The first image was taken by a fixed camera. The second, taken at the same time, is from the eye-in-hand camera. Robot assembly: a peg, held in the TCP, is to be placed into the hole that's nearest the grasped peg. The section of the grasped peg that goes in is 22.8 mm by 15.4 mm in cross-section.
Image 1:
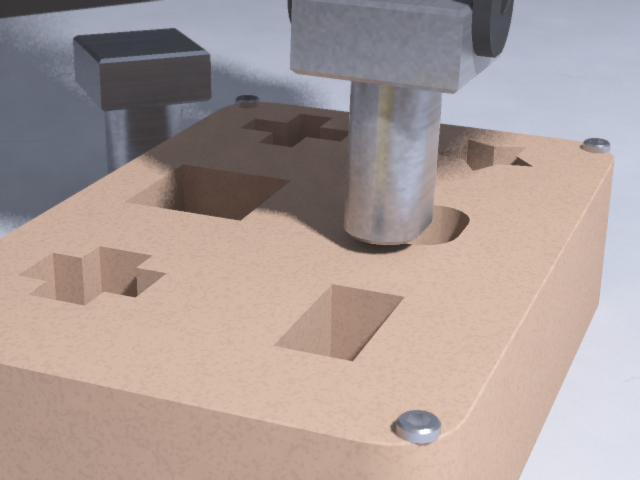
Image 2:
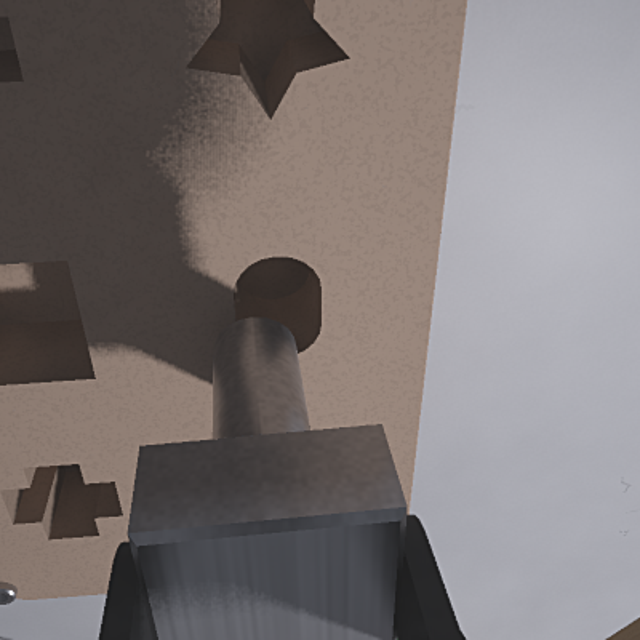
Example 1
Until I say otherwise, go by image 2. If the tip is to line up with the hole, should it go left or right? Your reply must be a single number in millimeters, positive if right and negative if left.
5.0
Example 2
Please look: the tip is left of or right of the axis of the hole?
left
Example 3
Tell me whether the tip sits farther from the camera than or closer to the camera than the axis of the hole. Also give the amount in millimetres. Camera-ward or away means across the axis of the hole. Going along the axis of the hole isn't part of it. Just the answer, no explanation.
farther, 10.3 mm
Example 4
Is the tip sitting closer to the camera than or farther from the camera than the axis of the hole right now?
farther
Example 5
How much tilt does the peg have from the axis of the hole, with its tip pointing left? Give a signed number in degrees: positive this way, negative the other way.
1
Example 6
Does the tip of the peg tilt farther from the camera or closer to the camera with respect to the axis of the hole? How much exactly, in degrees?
farther, 2°
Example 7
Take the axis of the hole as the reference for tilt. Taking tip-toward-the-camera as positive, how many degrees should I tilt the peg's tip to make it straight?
2 degrees
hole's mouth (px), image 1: (426, 224)
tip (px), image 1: (388, 227)
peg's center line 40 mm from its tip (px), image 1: (401, 28)
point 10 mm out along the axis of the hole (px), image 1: (428, 178)
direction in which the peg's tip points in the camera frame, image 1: [-0.04, 0.94, 0.35]
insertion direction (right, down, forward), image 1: [-0.01, 0.93, 0.38]
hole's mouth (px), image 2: (278, 309)
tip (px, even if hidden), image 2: (256, 363)
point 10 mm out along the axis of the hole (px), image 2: (282, 345)
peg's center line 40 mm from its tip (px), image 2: (271, 557)
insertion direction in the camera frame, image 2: [-0.06, -0.51, 0.86]
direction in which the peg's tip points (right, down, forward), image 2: [-0.07, -0.48, 0.87]
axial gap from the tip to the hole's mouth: 2.4 mm
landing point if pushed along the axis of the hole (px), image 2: (255, 355)
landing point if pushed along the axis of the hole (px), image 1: (388, 238)
